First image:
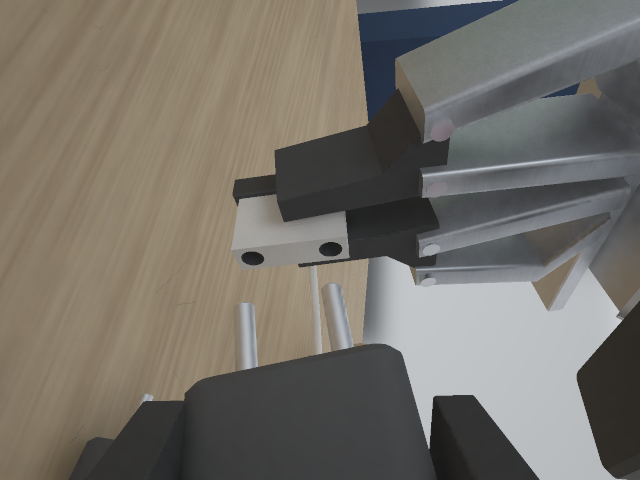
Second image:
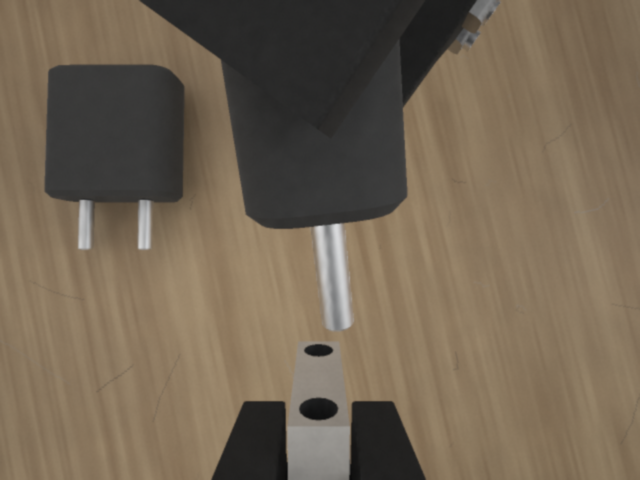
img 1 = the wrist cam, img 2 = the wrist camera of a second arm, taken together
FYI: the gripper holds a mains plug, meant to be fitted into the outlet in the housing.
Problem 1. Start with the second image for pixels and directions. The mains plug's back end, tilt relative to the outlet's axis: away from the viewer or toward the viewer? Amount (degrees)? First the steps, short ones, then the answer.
If it were straight, the mains plug would be seen about 73° from end-on
It's seen about 66° from end-on
Its back end leans 73 - 66 = 7° toward the viewer, so its tip points away from the viewer
Answer: Toward, 7 degrees
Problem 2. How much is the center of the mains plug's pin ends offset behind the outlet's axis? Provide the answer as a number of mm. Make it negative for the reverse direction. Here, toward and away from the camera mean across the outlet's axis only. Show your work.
The second image: tip at [333, 297], outlet at [318, 375]
The first image: tip at [287, 296], outlet at [291, 254]
Let g be the gap along the axis, d the offset away from the second image's camera, and s the offset to the right in the second image
s ≈ 2.4 mm
In the second image it looks 11.7 mm out along the axis: 0.88 g + 0.47 d - 0.01 s = 11.7
In the first image it looks -0.6 mm across the axis (right is positive): -0.98 d - 0.21 s = -0.6
Solving: g = 13.3 mm, d = 0.1 mm
Answer: 0.1
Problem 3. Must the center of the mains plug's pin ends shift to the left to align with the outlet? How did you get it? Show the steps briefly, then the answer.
Tip at [333, 297], outlet at [318, 375]
Gap along the axis ≈ 13.2 mm
Pushed straight in, it lands at [333, 374]
Its miss has a component of 14.6 px to the right
Scale that way ≈ 6.06 px/mm
Offset = 14.6 / 6.06 = 2.4 mm
Answer: Yes
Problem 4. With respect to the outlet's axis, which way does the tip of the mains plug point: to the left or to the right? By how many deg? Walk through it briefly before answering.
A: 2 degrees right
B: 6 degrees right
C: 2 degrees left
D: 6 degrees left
Tip at [333, 297]
20 mm back along its center line: [319, 172]
If it were straight, that would be at [334, 171]
The difference has a component of 14.4 px to the left
At about 6.66 px/mm, that's 14.4 / 6.66 = 2.2 mm
Its back end leans asin(2.2 / 20) = 6° that way, so its tip points to the right
Answer: B
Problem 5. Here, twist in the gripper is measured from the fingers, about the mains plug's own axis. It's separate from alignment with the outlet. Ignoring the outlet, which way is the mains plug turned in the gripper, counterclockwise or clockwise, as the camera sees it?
It's turned counterclockwise in the gripper.
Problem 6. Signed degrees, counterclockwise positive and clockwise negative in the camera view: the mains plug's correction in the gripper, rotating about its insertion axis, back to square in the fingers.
-11°
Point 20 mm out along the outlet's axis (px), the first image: [288, 330]
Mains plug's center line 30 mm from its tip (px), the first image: [305, 455]
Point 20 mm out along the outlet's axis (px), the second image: [318, 256]
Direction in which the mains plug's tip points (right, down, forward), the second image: [0.11, 0.96, 0.25]
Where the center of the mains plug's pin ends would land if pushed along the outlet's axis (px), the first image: [288, 247]
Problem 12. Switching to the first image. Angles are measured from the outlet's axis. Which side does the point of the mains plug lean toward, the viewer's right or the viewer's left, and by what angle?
The viewer's left, 8°
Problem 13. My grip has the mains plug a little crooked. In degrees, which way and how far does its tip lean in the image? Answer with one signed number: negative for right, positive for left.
8°
